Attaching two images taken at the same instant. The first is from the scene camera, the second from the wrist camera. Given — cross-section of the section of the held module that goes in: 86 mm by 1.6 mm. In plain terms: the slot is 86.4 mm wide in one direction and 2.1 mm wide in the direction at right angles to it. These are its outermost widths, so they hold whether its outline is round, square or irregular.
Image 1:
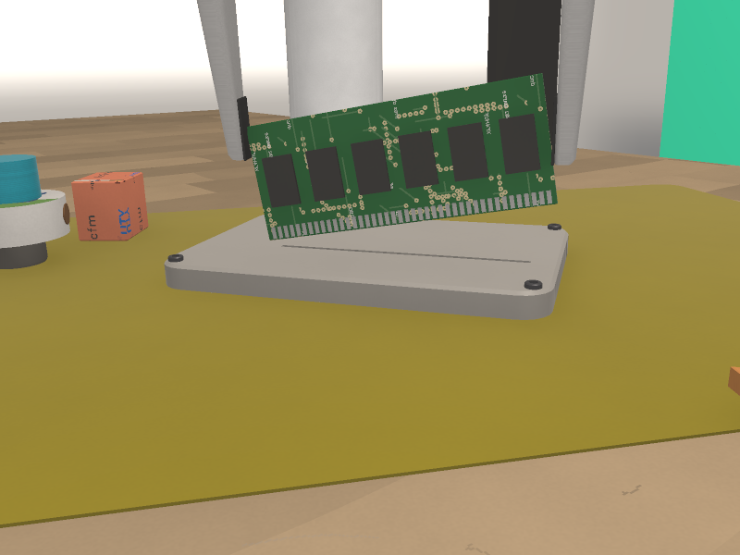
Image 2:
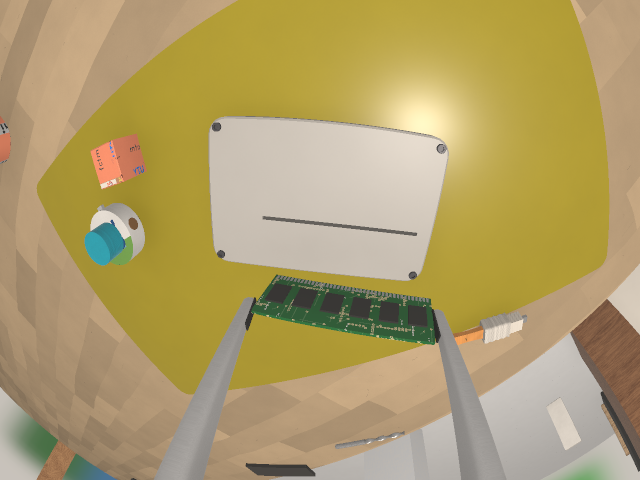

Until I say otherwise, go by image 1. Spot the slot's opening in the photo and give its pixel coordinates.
(399, 253)
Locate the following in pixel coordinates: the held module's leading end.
(405, 222)
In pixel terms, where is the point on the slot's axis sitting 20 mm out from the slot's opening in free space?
(399, 194)
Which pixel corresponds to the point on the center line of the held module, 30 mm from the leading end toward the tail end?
(387, 118)
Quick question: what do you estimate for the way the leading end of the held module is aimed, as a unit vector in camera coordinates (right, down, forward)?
[0.17, 0.96, 0.23]
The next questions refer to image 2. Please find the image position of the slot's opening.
(340, 225)
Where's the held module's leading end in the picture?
(351, 288)
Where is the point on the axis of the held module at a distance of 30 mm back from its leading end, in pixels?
(341, 323)
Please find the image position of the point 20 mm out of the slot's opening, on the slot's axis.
(339, 242)
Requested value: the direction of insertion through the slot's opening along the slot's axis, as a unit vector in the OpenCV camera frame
[0.06, -0.44, 0.90]
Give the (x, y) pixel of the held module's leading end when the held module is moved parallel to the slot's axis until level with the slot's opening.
(351, 271)
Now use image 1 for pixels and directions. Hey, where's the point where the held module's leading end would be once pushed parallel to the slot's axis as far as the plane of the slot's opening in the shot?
(405, 279)
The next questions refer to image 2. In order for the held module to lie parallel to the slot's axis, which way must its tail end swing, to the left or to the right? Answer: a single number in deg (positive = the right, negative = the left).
9
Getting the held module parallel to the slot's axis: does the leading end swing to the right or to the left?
left
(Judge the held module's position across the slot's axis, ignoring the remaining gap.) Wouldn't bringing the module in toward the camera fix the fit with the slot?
Yes
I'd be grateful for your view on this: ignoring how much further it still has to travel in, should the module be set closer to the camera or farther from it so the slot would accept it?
closer
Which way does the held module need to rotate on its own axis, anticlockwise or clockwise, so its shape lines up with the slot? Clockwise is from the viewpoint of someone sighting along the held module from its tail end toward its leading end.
clockwise
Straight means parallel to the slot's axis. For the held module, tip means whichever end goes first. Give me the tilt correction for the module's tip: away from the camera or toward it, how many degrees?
Toward the camera, 2°
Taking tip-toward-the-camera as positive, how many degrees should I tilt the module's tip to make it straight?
2 degrees
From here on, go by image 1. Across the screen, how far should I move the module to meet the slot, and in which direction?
1.8 mm to the left
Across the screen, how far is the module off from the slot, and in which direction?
1.8 mm to the right
